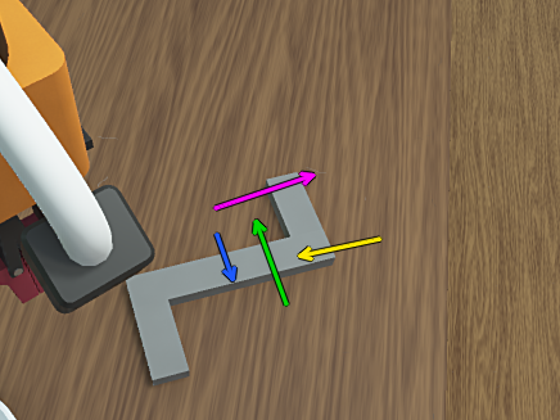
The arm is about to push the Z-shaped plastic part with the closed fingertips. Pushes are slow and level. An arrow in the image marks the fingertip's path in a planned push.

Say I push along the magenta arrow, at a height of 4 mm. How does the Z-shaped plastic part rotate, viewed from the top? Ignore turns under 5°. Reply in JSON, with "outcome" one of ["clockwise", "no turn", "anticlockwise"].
{"outcome": "clockwise"}
